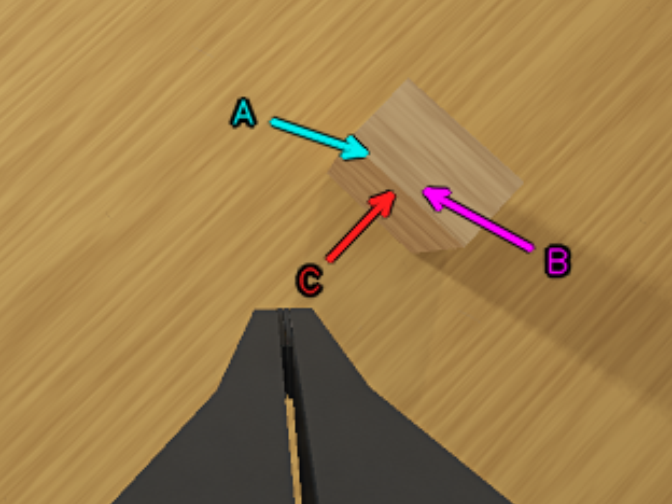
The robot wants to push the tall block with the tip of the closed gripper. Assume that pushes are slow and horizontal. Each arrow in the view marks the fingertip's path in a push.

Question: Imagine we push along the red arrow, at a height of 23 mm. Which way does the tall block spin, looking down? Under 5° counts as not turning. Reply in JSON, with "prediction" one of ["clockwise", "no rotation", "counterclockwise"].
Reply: {"prediction": "no rotation"}
